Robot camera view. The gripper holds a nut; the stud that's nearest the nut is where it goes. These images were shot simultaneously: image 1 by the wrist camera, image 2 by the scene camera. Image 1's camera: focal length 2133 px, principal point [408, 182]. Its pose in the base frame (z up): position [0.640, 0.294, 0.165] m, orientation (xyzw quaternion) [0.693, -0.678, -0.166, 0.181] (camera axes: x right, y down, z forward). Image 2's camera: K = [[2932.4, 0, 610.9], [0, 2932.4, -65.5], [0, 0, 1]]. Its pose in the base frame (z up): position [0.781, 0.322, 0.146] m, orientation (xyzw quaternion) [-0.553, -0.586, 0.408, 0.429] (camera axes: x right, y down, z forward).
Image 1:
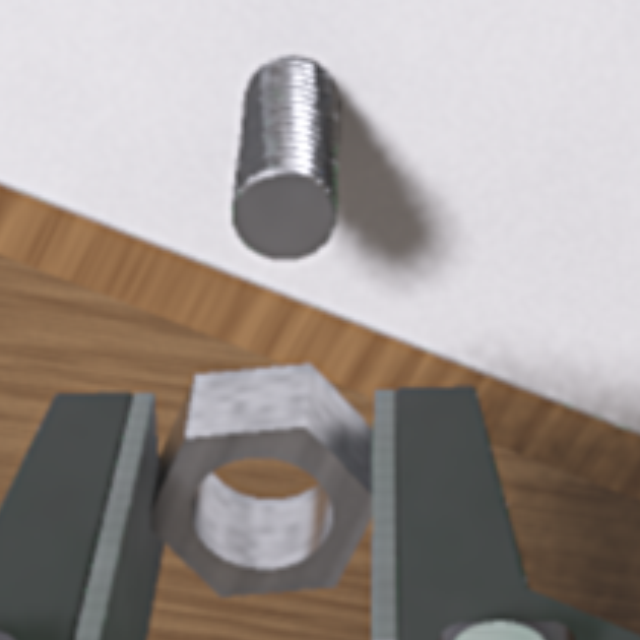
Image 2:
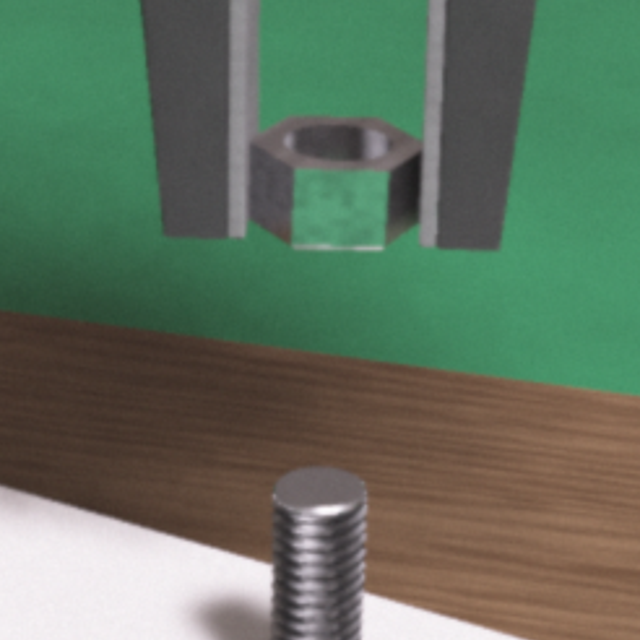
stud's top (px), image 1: [283, 217]
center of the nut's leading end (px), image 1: [269, 447]
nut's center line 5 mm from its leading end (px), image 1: [264, 495]
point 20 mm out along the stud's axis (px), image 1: [272, 368]
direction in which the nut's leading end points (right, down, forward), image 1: [0.01, -0.50, 0.86]
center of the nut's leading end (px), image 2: [334, 220]
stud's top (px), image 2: [319, 487]
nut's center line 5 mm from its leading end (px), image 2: [337, 163]
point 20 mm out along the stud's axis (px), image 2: [325, 265]
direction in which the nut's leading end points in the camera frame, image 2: [-0.08, 0.96, 0.27]
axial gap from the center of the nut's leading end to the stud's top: 22 mm
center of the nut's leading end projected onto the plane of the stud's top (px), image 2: [328, 459]
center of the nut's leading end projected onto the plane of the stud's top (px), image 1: [281, 275]
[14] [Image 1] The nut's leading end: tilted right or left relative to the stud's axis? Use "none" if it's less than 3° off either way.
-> none
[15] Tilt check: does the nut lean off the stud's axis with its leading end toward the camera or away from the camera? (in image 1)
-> toward
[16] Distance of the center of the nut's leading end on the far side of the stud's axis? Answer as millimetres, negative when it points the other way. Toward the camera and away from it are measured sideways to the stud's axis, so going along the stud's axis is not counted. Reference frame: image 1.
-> 5
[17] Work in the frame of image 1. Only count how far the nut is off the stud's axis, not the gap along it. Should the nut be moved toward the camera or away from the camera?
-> toward the camera
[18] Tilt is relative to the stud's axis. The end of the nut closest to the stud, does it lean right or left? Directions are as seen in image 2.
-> It leans left.
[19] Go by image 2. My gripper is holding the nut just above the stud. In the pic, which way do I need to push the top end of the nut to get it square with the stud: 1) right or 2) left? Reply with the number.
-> 2
